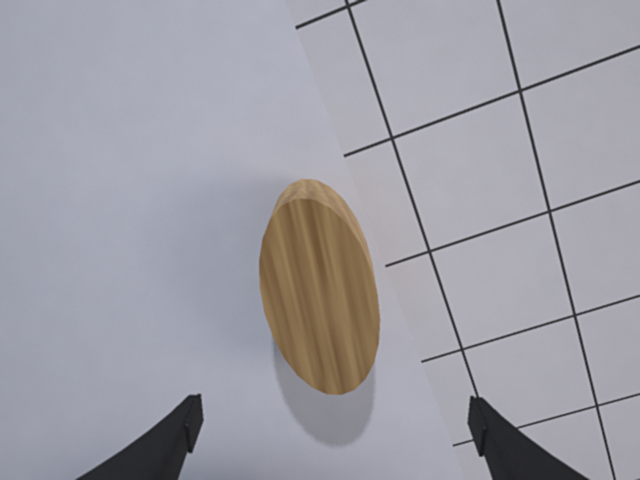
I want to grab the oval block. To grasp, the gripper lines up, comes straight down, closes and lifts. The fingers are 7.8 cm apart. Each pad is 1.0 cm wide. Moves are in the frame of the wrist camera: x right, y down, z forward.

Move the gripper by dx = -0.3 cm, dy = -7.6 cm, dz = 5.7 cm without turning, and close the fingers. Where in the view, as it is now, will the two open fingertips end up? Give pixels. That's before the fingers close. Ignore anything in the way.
(227, 173) and (420, 172)

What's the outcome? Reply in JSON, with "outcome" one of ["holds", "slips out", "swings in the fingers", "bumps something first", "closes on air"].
{"outcome": "slips out"}
